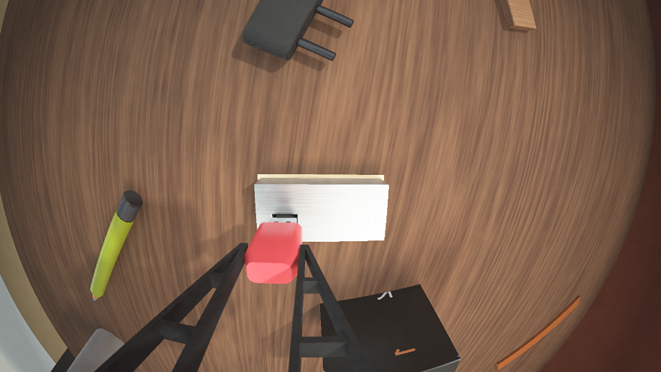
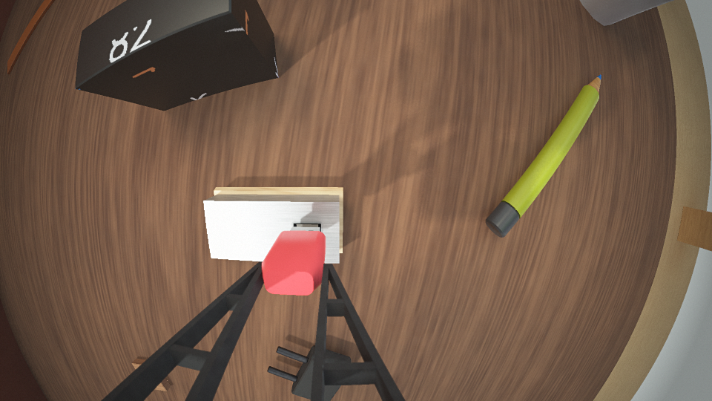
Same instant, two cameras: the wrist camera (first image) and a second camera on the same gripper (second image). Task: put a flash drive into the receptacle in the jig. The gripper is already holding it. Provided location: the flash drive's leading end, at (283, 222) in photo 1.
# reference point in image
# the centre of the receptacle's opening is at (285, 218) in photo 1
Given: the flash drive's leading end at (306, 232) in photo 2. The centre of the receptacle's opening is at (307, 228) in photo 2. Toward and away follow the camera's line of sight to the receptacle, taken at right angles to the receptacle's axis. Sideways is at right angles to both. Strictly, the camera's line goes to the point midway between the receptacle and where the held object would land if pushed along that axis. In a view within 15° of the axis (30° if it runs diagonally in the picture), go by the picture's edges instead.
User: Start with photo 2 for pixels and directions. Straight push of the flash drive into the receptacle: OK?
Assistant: Yes. It's lined up and straight, so slide it straight in.
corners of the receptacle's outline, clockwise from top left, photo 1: (272, 213), (297, 214), (298, 223), (272, 223)
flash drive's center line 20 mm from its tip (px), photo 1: (278, 241)
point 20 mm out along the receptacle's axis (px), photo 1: (279, 236)
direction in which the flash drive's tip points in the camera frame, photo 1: [-0.07, -0.21, 0.97]
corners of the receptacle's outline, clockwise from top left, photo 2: (293, 223), (321, 223), (321, 233), (293, 233)
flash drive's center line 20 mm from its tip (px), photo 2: (299, 250)
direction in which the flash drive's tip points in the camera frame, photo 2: [-0.06, -0.21, 0.98]
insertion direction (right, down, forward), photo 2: [-0.06, -0.21, 0.98]
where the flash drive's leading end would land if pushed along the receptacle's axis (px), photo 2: (307, 228)
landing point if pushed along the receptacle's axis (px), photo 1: (284, 218)
